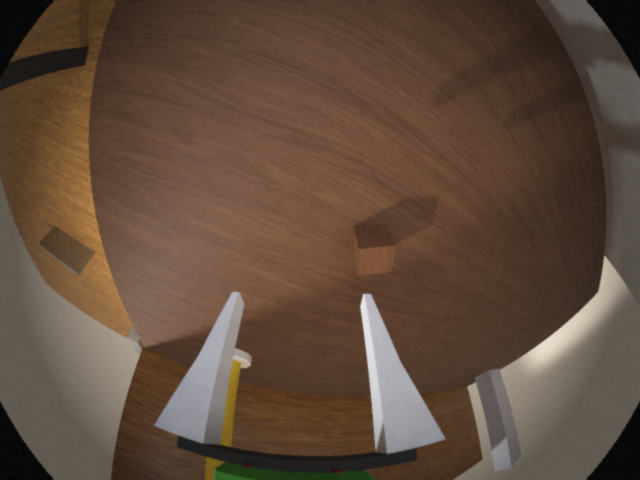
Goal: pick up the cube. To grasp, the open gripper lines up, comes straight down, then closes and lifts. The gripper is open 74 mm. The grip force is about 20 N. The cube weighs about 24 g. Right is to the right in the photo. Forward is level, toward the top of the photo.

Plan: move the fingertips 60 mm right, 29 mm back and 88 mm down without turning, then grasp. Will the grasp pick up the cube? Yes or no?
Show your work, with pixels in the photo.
Open fingertips: (331, 242) and (403, 242)
Their height above the table: 12 mm
Way in: clear.
The fingers overlap it by 22 mm from their tips.
Width at the pads: 35 mm
Once gripped, the pads press on it about 5° from head-on.
Weight: about 24 g
Center of mass: (372, 249), 4 mm horizontally from the middle of where it's gripped
The pads can hold that.
Answer: Yes

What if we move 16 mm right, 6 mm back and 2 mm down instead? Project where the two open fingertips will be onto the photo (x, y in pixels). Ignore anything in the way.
(267, 301) and (383, 300)

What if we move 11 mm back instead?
(246, 307) and (359, 309)

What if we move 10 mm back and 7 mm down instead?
(247, 298) and (358, 300)

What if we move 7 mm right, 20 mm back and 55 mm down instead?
(270, 260) and (358, 260)

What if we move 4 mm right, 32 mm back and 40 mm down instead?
(267, 282) and (355, 282)

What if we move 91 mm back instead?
(268, 353) and (347, 354)

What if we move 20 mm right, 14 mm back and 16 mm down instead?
(278, 293) and (383, 292)
